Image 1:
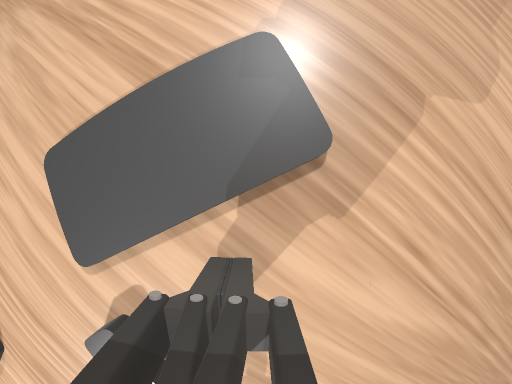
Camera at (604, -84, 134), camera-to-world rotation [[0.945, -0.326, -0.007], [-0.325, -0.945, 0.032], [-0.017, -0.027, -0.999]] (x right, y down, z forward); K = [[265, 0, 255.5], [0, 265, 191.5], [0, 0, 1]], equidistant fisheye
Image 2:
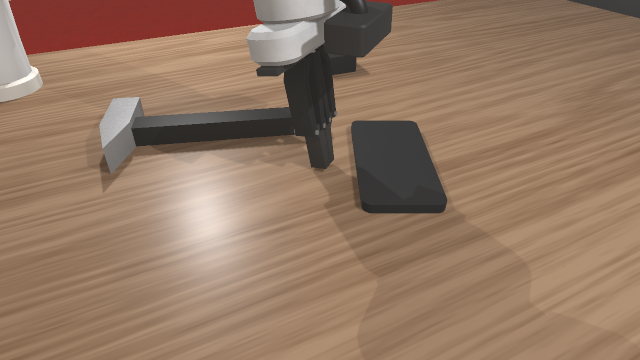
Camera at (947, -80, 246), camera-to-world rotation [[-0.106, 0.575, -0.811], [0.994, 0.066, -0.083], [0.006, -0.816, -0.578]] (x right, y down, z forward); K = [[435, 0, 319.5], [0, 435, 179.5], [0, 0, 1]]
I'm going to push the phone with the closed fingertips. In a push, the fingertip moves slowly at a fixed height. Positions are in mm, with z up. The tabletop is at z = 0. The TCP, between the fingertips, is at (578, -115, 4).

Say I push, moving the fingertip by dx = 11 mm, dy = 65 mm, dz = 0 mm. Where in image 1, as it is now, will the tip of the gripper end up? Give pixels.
(209, 143)

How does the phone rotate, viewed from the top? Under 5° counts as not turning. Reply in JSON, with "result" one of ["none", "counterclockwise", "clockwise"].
{"result": "counterclockwise"}

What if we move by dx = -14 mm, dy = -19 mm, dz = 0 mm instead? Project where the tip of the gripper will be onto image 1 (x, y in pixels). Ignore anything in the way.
(217, 312)
